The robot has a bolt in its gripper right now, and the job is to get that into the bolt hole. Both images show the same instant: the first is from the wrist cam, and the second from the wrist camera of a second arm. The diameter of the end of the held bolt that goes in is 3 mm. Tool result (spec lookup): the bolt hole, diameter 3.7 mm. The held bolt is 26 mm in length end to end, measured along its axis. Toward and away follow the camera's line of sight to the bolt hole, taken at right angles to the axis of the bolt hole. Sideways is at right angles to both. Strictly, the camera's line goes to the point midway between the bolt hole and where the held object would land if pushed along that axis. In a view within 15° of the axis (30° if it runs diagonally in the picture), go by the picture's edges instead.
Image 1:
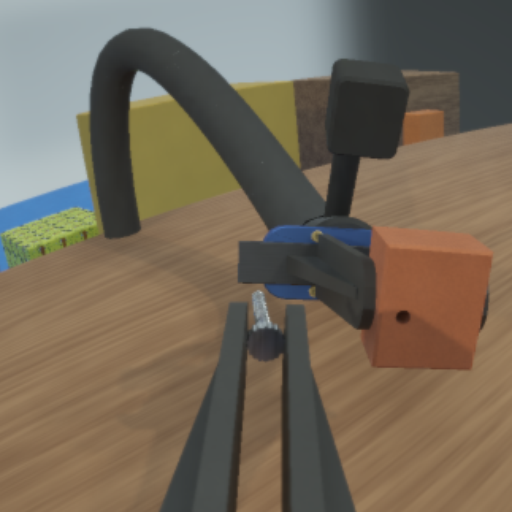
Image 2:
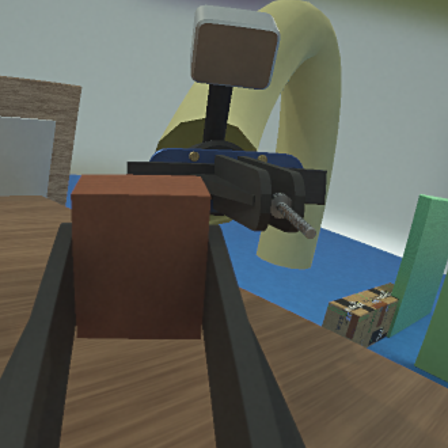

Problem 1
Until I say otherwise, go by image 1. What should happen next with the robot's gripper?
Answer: Tilt the bolt's tail end 3° left, pivoting on its tip. Move the bolt 30.5 mm right and 16.4 mm to the far side. Then slide it straight in.

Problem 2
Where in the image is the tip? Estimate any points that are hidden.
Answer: (258, 296)

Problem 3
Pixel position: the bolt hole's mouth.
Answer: (403, 317)

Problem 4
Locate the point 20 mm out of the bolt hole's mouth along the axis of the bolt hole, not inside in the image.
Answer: (424, 353)

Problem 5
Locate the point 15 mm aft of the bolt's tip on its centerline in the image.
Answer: (262, 321)

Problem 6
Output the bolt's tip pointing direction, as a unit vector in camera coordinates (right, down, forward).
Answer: [-0.10, -0.45, 0.89]

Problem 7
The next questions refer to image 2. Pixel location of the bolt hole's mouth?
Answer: (170, 248)

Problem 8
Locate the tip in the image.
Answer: (311, 233)

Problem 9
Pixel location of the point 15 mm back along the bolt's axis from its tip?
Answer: (291, 215)

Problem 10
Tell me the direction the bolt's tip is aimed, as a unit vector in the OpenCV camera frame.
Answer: [0.07, 0.42, -0.91]

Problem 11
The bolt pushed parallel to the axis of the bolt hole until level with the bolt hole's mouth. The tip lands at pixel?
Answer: (312, 235)

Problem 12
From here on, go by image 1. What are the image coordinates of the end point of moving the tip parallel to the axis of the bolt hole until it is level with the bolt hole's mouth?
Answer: (258, 295)
